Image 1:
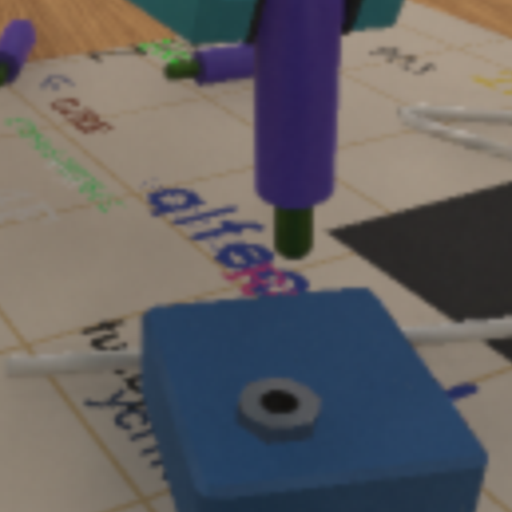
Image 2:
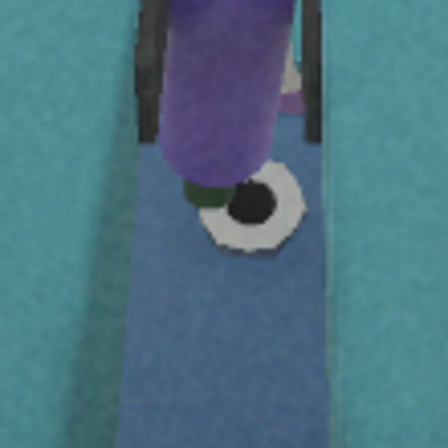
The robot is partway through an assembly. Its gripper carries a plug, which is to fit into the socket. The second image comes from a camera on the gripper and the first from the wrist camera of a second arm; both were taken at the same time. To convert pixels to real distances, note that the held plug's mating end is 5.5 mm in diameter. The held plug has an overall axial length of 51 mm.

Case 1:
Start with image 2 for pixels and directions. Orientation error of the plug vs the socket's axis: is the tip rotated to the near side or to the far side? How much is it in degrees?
3 degrees to the near side

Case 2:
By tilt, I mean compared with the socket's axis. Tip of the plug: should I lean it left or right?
Right.

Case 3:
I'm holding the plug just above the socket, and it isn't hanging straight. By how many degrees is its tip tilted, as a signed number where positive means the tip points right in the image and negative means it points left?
-6°

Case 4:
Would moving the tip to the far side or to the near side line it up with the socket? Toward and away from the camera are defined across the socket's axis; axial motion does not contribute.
far side

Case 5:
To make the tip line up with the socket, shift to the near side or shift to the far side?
far side

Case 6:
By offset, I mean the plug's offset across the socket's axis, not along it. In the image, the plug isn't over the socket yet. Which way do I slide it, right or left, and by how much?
Right, 4.4 mm

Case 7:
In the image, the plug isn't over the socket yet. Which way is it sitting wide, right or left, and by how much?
Left, 4.4 mm

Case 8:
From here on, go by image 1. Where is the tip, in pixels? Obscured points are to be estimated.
[293, 252]

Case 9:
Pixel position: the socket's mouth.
[279, 402]

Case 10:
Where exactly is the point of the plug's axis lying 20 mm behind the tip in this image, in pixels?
[295, 129]

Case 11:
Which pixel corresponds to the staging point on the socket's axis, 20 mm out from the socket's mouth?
[289, 288]

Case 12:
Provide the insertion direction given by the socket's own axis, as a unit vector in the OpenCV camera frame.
[0.00, 0.84, 0.55]

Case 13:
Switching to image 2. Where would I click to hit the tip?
[208, 190]

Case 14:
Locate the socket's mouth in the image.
[250, 203]

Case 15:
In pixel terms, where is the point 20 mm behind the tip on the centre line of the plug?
[220, 91]

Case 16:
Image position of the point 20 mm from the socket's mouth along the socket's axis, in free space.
[247, 127]

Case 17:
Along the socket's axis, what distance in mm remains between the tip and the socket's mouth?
20.9 mm

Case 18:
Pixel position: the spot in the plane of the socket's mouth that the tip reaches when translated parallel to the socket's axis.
[216, 265]

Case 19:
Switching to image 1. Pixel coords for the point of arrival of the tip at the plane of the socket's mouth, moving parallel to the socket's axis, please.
[282, 368]

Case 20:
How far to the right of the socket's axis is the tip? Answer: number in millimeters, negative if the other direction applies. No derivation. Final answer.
+0.1
